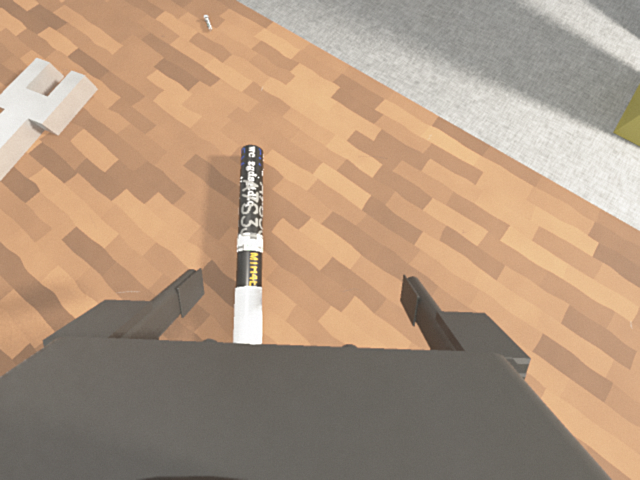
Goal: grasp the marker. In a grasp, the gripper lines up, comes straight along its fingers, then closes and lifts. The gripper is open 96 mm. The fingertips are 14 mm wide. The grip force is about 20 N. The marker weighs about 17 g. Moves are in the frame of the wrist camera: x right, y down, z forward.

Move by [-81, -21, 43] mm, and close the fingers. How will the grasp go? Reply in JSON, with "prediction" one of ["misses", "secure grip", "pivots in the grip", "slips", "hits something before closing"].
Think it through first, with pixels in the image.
Open fingertips: [107, 239] and [255, 243]
Their height above the table: 12 mm
Way in: a finger hits the marker at [252, 258].
Answer: {"prediction": "hits something before closing"}

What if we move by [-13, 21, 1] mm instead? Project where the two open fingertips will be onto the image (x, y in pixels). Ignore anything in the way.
[176, 323] and [373, 330]

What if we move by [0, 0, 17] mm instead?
[216, 276] and [392, 282]

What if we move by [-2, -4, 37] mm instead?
[225, 265] and [379, 270]

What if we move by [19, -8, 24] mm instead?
[254, 260] and [421, 266]

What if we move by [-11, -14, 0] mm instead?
[179, 253] and [377, 259]

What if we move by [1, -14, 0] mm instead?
[205, 252] and [403, 259]

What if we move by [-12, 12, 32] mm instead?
[206, 292] and [365, 298]
